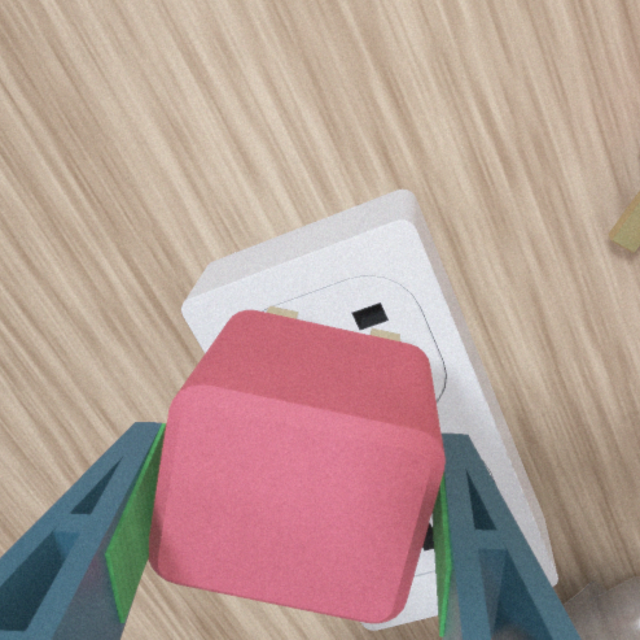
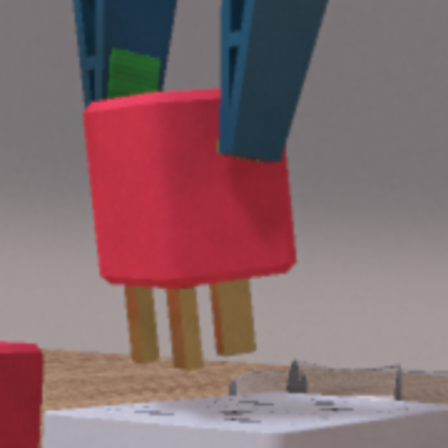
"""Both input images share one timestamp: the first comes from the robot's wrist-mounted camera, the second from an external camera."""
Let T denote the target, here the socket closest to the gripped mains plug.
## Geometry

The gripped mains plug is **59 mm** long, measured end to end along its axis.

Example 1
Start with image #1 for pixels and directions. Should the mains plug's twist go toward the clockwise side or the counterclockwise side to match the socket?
counterclockwise
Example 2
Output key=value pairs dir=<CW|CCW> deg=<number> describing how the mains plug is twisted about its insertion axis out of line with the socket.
dir=CW deg=35
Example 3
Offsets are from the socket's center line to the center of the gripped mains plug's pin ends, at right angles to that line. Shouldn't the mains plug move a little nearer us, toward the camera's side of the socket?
No
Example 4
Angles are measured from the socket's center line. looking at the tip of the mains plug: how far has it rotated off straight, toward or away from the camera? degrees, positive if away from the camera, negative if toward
+10°
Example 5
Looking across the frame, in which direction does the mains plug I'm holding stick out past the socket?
To the left.
